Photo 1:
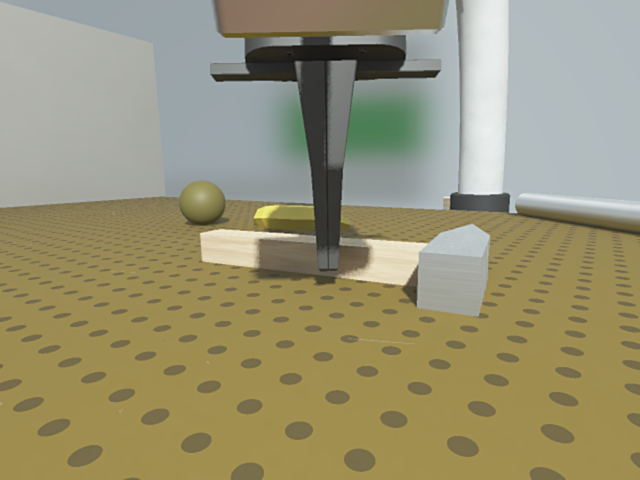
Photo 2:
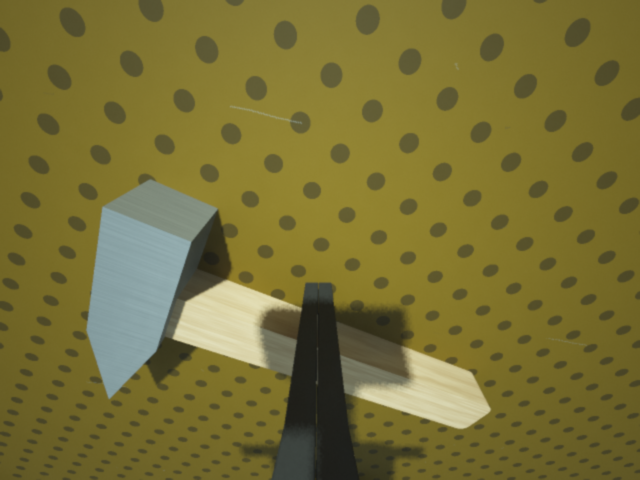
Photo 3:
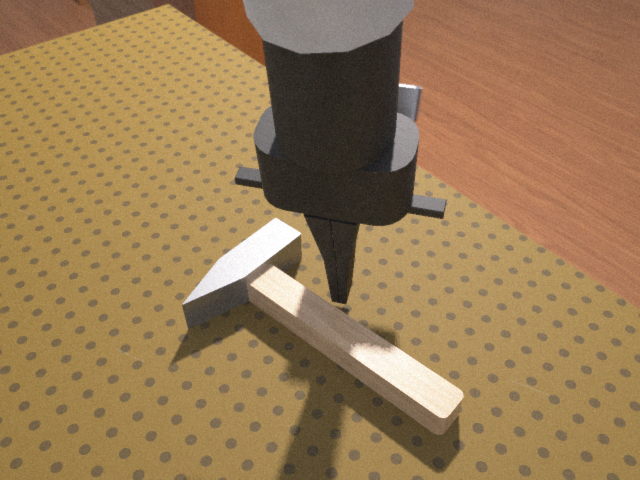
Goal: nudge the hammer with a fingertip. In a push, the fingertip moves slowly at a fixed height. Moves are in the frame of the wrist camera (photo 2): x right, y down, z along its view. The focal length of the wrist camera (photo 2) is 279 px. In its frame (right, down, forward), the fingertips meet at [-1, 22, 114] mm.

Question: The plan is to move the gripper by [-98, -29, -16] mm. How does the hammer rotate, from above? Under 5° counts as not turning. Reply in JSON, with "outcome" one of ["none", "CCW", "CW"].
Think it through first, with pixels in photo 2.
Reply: The push goes from [318, 294] to [41, 221].
In photo 2, it goes mostly left.
The center of mass is at [170, 297]. Projected to the push's height, it's at [173, 292].
The push's line passes above the center of mass.
Pushing left, above the center of mass, turns it counterclockwise.
Answer: {"outcome": "CCW"}
